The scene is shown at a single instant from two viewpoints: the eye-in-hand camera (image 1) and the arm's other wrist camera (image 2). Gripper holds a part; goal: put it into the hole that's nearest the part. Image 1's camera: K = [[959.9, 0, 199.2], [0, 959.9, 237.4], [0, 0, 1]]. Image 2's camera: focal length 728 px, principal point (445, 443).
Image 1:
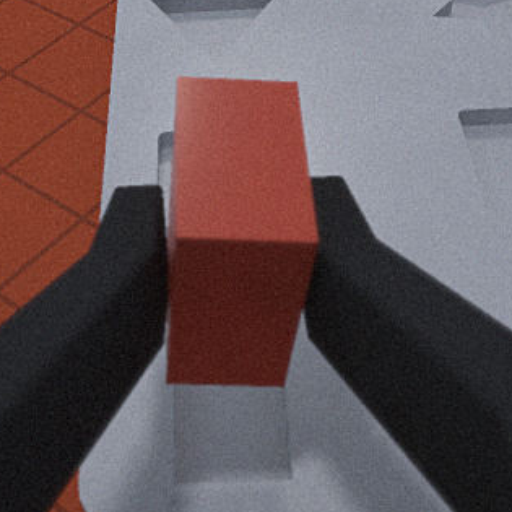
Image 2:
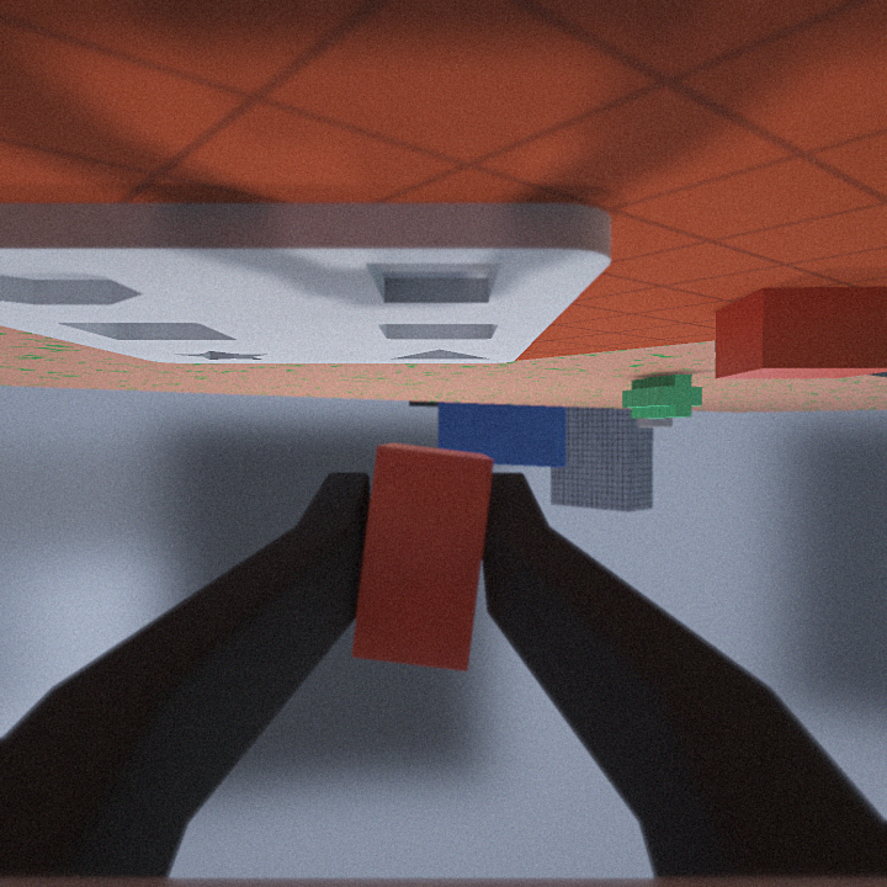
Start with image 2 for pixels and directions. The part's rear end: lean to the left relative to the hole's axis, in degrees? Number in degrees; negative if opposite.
7
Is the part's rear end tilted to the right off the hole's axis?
no
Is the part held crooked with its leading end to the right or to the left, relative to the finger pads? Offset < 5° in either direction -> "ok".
right
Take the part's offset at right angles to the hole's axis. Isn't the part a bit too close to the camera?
Yes
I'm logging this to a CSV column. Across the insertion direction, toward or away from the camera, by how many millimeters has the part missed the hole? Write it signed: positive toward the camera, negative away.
1.0
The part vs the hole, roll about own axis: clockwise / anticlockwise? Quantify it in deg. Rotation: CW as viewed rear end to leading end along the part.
0°
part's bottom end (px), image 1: (222, 301)
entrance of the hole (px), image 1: (229, 395)
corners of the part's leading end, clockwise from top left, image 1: (167, 227), (270, 230), (284, 387), (165, 384)
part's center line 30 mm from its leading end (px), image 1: (239, 170)
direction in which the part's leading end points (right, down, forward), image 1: [-0.07, 0.67, 0.73]
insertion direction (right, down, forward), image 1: [0.06, 0.68, 0.73]
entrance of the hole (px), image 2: (435, 285)
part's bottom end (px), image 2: (436, 450)
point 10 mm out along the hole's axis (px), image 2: (435, 341)
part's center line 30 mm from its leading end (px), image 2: (416, 616)
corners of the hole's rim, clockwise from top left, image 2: (365, 262), (501, 262), (488, 303), (384, 303)
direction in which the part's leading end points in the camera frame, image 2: [0.12, -0.99, -0.01]
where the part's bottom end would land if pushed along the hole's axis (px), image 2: (436, 284)
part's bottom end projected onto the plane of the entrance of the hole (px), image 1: (228, 400)
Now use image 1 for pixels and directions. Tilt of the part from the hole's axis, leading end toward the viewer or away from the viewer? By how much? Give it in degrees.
0°
